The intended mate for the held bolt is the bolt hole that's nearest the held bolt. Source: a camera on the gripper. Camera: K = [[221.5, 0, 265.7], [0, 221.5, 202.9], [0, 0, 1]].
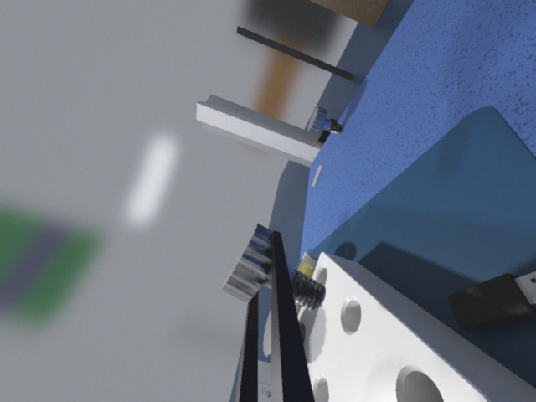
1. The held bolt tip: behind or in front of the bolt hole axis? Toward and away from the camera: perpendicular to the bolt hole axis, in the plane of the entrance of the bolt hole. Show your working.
Tip at (318, 297), bolt hole at (350, 314)
Gap along the axis ≈ 27.9 mm
Pushed straight in, it lands at (355, 309)
Its miss has a component of 4.5 px toward the viewer
Scale that way ≈ 0.85 px/mm
Offset = 4.5 / 0.85 = 5.3 mm
Answer: in front

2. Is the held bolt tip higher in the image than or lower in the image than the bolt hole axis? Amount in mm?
higher, 4.6 mm

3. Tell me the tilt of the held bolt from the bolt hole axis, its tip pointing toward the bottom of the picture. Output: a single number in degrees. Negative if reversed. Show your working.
Tip at (318, 297)
50 mm back along its center line: (253, 262)
If it were straight, that would be at (247, 276)
The difference has a component of 15.8 px toward the top of the picture
At about 1.59 px/mm, that's 15.8 / 1.59 = 9.9 mm
Its back end leans asin(9.9 / 50) = 11° that way, so its tip points toward the bottom of the picture
Answer: 11

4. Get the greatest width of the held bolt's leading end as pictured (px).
28 px

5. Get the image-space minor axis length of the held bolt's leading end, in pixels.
12 px

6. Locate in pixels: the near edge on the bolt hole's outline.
(359, 317)

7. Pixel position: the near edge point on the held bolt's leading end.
(324, 299)

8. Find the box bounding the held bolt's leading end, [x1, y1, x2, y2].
[310, 285, 326, 311]

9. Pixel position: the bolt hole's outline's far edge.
(342, 312)

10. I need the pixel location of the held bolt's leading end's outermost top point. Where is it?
(323, 285)

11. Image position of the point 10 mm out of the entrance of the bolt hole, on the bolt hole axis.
(337, 311)

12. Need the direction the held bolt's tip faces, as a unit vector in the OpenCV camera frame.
[0.87, 0.49, 0.04]

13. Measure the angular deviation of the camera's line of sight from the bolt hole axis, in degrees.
58°

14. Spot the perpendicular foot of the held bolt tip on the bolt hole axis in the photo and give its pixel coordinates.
(313, 304)
